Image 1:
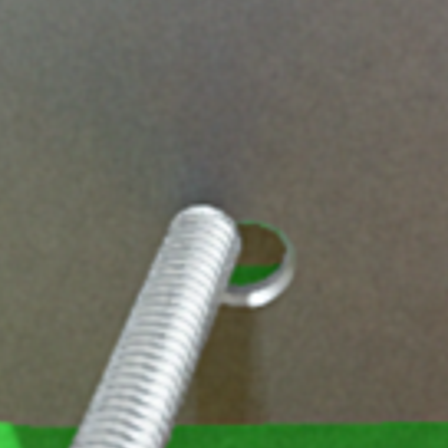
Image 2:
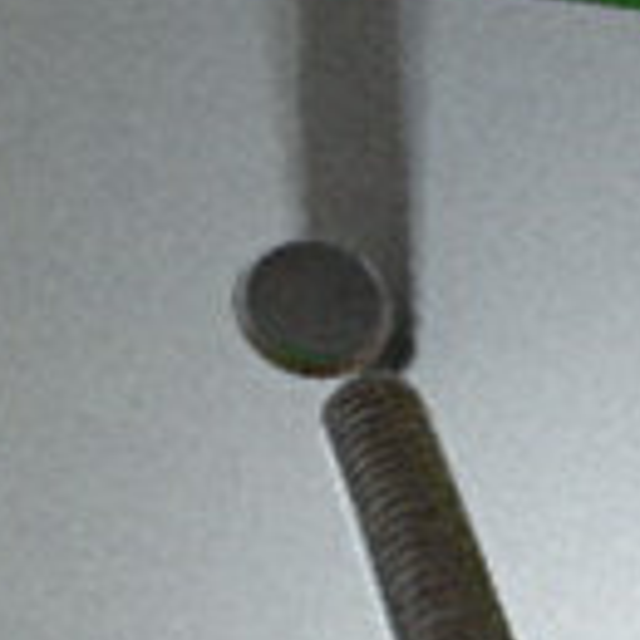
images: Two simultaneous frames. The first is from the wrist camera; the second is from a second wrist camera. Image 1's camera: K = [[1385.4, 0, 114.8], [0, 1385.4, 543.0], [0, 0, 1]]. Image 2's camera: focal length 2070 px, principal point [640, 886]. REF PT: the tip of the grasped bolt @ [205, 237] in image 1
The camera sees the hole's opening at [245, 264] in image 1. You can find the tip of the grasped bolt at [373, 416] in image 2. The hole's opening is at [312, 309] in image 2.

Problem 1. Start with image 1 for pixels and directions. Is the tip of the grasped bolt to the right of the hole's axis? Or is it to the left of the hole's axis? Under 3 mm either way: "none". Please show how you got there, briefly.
Tip at [205, 237], hole at [245, 264]
Gap along the axis ≈ 3.4 mm
Pushed straight in, it lands at [203, 219]
Its miss has a component of 36.7 px left
Scale that way ≈ 9.14 px/mm
Offset = 36.7 / 9.14 = 4.0 mm
Answer: left
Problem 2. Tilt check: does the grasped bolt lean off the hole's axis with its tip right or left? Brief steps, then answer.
Tip at [205, 237]
30 mm back along its center line: [132, 415]
If it were straight, that would be at [221, 423]
The difference has a component of 88.6 px left
At about 10.87 px/mm, that's 88.6 / 10.87 = 8.2 mm
Its rear end leans asin(8.2 / 30) = 16° that way, so its tip points right
Answer: right
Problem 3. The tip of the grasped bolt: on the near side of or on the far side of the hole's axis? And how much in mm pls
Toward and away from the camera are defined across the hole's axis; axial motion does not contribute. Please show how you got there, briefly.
Image 1: tip at [205, 237], hole at [245, 264]
Image 2: tip at [373, 416], hole at [312, 309]
Let g be the gap along the axis, d the offset away from image 1's camera, and s the offset to the right in image 1
s ≈ -4.0 mm
In image 1 it looks -3.4 mm out along the axis: 0.58 g + 0.82 d + 0.02 s = -3.4
In image 2 it looks 6.1 mm out along the axis: 0.5 g - 0.83 d + 0.24 s = 6.1
Solving: g = 3.4 mm, d = -6.5 mm
Answer: near side, 6.5 mm
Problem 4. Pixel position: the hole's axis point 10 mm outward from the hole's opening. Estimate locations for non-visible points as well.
[252, 319]
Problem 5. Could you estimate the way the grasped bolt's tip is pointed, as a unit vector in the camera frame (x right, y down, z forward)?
[0.27, -0.70, 0.67]
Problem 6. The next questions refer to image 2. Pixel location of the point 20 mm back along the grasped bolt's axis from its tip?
[432, 588]
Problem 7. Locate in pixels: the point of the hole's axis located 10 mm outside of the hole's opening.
[296, 385]
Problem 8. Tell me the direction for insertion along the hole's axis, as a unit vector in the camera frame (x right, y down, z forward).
[-0.01, -0.70, 0.71]
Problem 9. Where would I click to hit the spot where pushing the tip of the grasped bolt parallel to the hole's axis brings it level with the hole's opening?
[377, 391]
